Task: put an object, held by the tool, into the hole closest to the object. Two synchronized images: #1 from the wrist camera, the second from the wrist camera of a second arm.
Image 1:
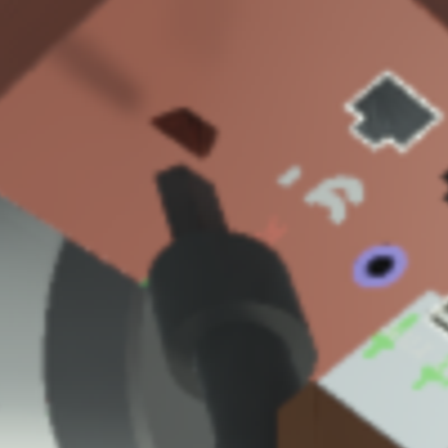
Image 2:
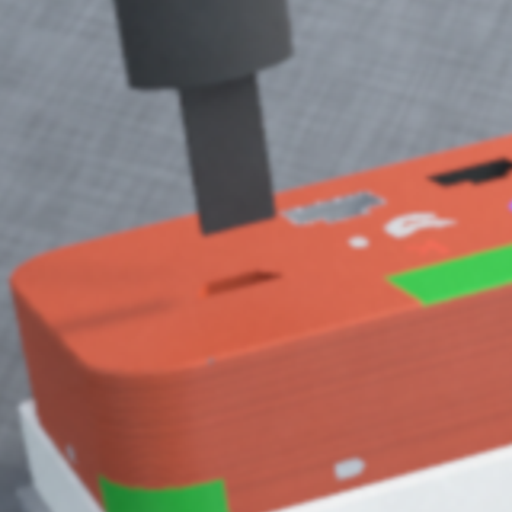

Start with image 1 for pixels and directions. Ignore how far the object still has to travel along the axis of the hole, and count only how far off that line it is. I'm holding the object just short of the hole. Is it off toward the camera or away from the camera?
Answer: It's off away from the camera.
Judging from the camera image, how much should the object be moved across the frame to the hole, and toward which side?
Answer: 2 mm toward the right
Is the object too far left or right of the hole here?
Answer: left
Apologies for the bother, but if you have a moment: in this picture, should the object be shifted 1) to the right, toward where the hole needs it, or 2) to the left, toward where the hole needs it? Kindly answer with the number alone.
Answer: 1
